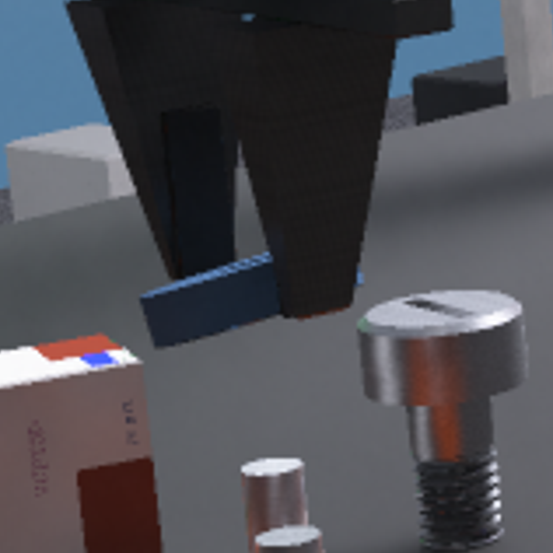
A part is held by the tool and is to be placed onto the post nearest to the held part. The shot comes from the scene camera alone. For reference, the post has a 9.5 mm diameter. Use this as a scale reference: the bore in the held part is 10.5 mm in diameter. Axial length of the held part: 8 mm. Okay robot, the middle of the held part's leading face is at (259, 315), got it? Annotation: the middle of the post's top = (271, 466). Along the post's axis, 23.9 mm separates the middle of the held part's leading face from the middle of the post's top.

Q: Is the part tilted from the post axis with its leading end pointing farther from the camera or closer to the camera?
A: closer
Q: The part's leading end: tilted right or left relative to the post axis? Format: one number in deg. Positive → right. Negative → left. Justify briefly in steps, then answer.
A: Leading end at (259, 315)
10 mm back along its center line: (240, 253)
If it were straight, that would be at (253, 252)
The difference has a component of 12.4 px left
At about 6.57 px/mm, that's 12.4 / 6.57 = 1.9 mm
Its top leans asin(1.9 / 10) = 11° that way, so its leading end points right
Answer: 11
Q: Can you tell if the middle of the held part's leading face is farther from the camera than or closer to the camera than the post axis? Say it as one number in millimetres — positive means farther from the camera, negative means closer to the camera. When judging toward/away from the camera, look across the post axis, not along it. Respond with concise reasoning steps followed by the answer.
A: Leading end at (259, 315), post at (271, 466)
Gap along the axis ≈ 23.9 mm
Pushed straight on, it lands at (275, 465)
Its miss has a component of 0.1 px farther from the camera
Scale that way ≈ 1.68 px/mm
Offset = 0.1 / 1.68 = 0.1 mm
Answer: 0.1
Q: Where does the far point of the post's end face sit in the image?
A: (270, 458)
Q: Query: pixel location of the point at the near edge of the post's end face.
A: (272, 474)
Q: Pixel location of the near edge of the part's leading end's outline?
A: (257, 322)
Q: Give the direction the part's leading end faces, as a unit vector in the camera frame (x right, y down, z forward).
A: [0.29, 0.96, 0.00]
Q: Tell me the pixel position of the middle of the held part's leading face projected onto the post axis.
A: (255, 316)
